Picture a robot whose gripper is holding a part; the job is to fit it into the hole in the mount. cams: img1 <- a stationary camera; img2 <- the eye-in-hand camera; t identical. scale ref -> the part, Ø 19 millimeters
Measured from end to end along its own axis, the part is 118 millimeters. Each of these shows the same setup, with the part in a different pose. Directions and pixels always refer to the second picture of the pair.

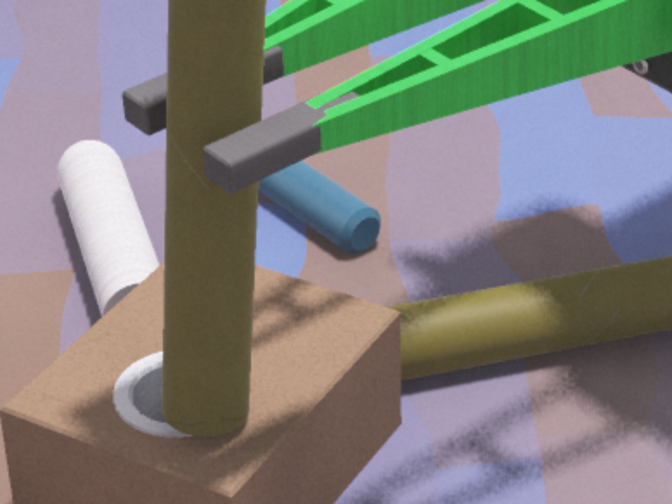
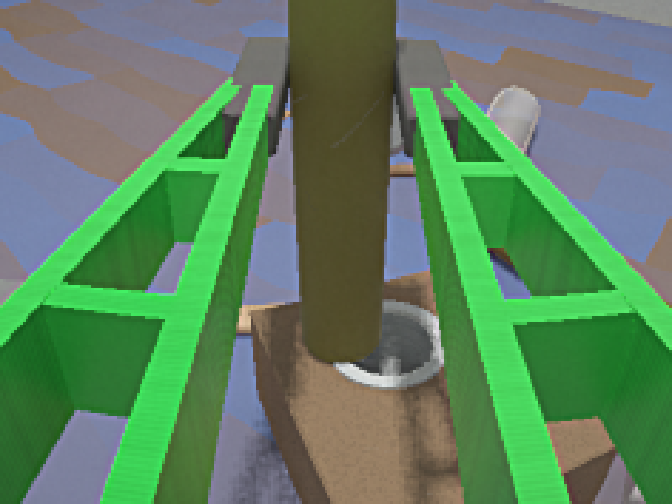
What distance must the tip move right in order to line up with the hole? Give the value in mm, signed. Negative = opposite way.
11
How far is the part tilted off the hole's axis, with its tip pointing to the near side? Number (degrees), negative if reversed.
-5

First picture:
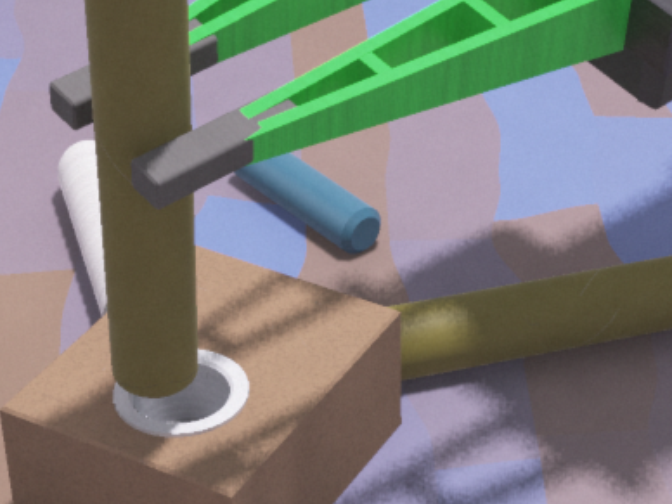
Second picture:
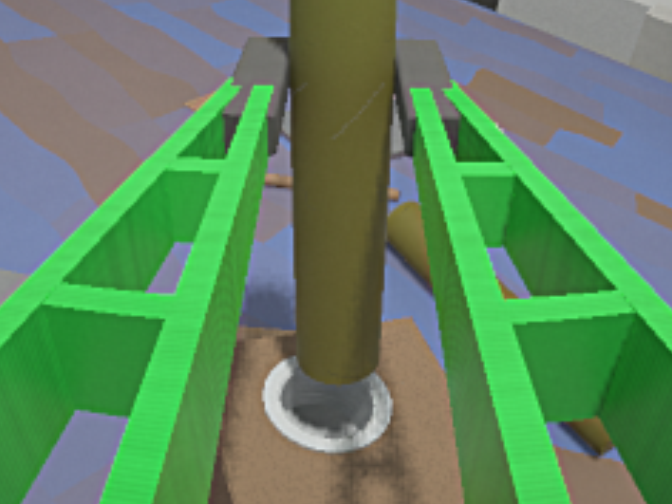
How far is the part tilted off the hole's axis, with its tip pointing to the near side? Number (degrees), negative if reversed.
2

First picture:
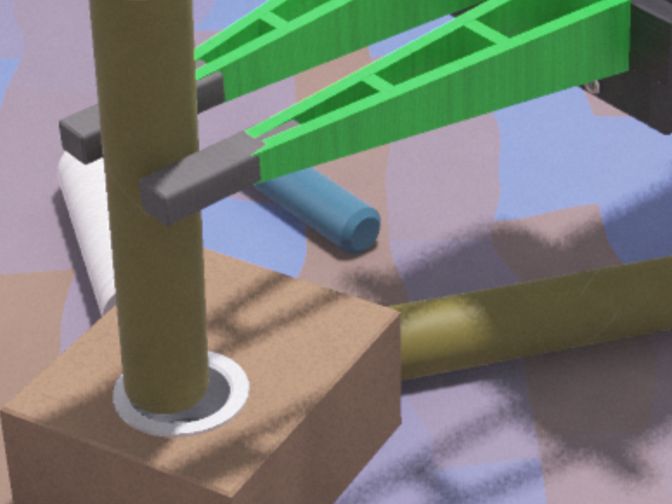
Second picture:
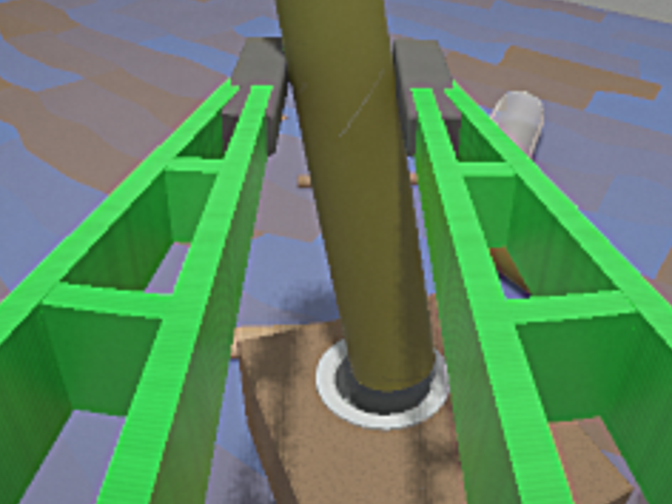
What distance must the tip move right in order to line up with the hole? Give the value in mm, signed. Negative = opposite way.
-2
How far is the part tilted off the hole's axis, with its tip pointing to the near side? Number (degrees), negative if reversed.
4

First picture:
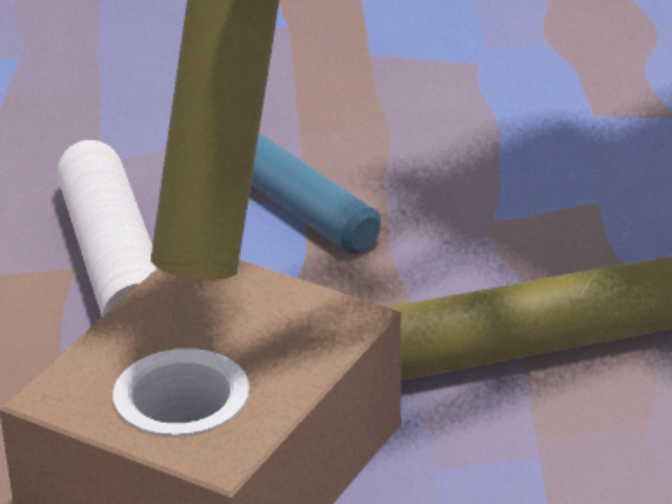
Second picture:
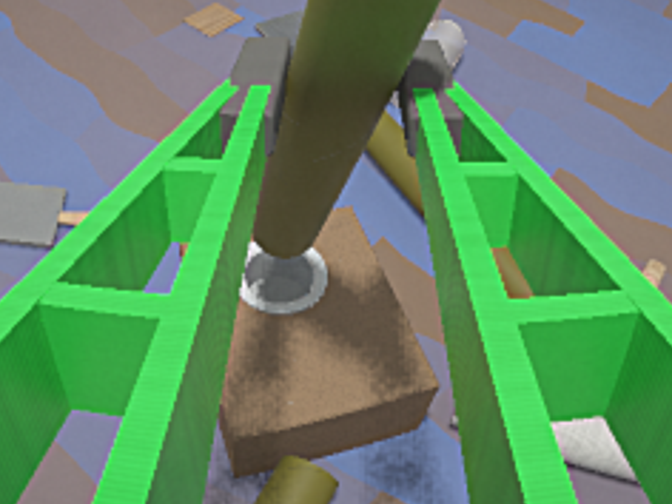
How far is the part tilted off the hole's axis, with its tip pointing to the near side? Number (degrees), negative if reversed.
-19

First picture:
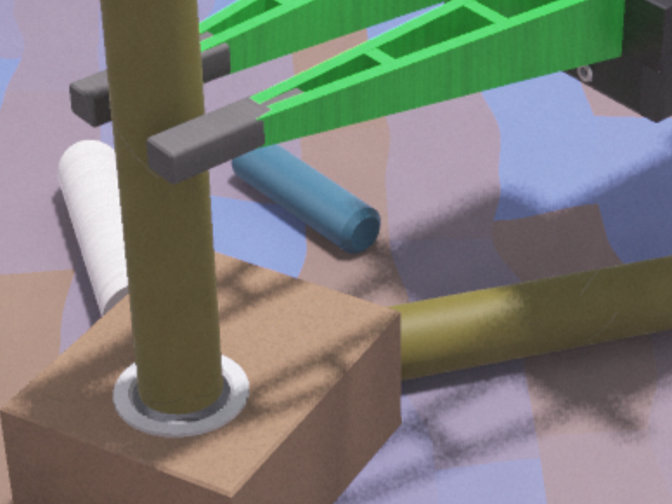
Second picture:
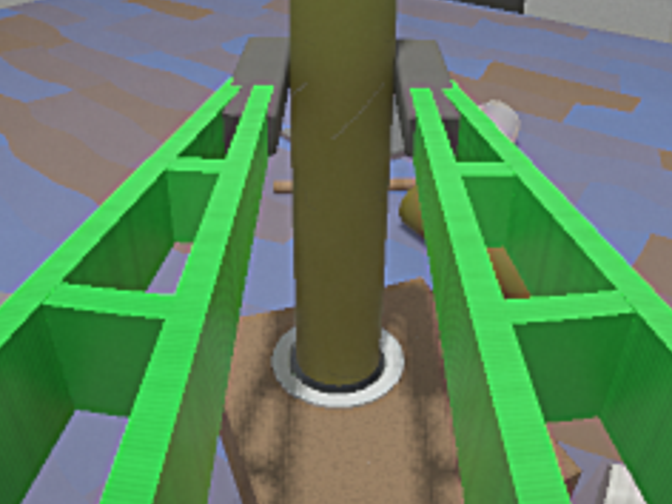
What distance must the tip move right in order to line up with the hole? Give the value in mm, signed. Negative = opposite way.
0
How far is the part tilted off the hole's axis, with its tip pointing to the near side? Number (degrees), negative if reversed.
0

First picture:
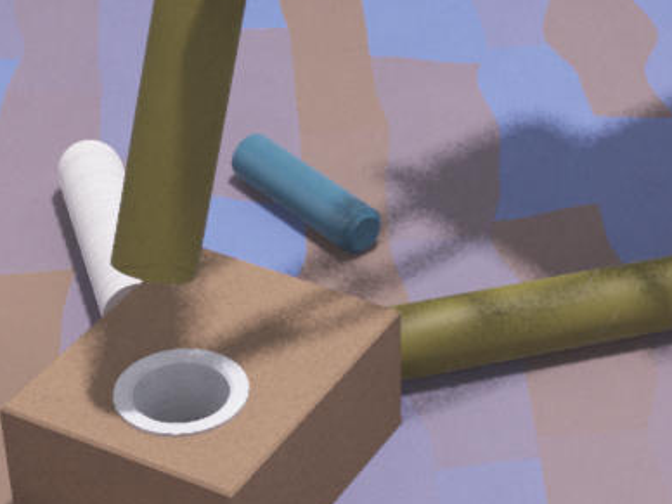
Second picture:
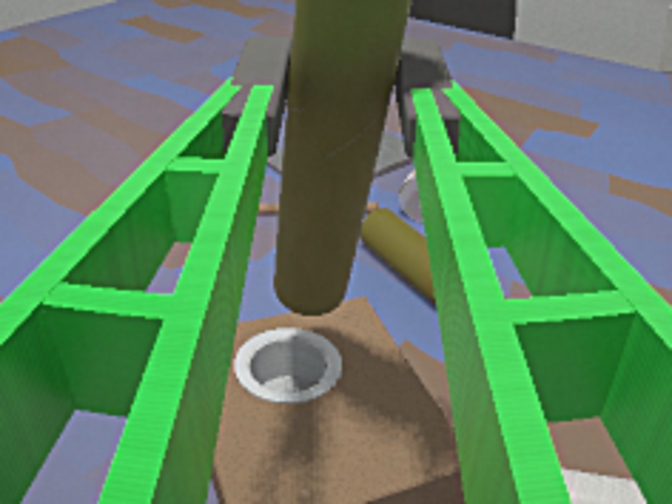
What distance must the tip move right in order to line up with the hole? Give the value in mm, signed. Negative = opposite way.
-7
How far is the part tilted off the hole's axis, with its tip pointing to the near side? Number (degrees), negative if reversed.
-21
